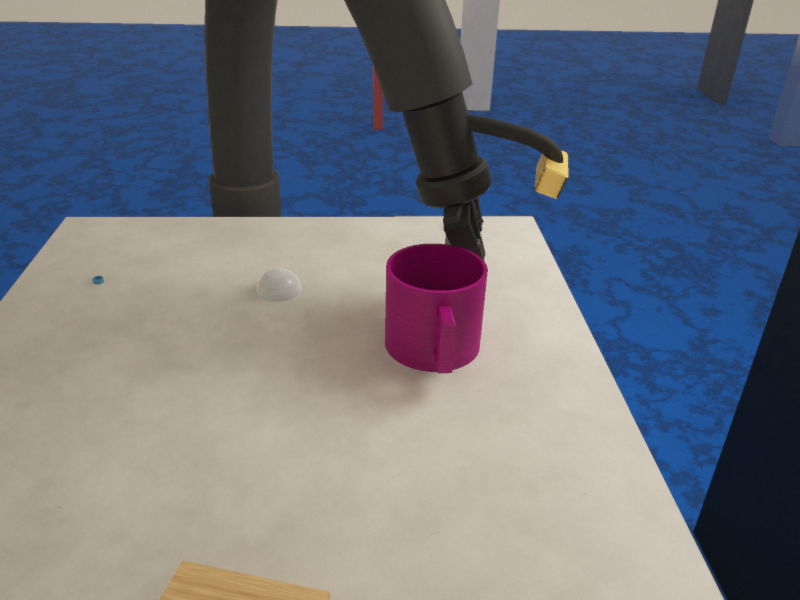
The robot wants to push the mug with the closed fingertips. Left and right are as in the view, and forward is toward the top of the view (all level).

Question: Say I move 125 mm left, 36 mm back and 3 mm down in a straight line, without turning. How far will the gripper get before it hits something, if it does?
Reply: About 6 mm
